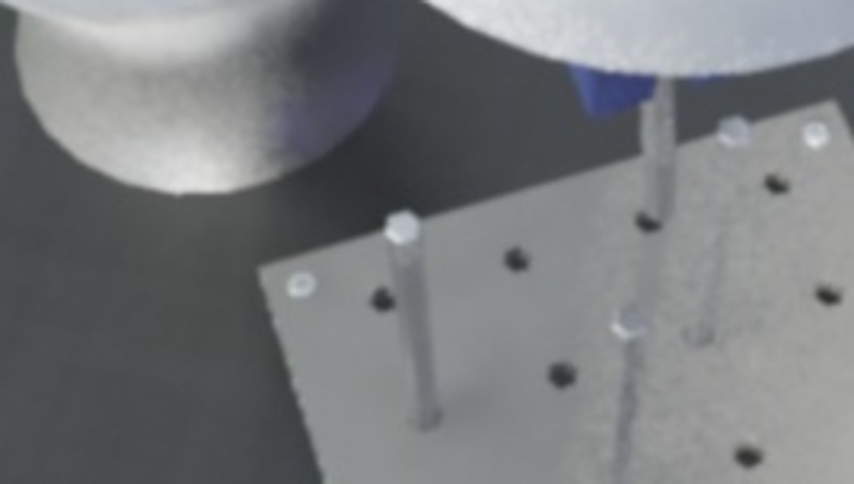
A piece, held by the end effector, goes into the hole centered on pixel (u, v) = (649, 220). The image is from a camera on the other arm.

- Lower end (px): (660, 210)
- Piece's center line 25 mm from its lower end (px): (657, 101)
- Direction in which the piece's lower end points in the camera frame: [0.08, 0.50, 0.86]
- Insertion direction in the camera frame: [0.00, 0.45, 0.89]
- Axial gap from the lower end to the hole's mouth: 28.6 mm
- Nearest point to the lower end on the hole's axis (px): (661, 119)
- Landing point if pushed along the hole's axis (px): (648, 305)
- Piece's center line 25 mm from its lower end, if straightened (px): (673, 110)
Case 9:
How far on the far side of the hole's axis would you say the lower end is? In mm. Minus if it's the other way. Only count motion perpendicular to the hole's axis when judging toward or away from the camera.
-15.0
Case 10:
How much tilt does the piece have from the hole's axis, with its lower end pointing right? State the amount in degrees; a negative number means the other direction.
5
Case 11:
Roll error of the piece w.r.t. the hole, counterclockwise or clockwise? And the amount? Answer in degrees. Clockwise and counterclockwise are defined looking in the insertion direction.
Unclear from this view: probably between 24° clockwise and 7° counterclockwise. I'd look again from closer, or from another side.
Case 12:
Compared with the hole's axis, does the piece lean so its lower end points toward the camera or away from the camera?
Toward
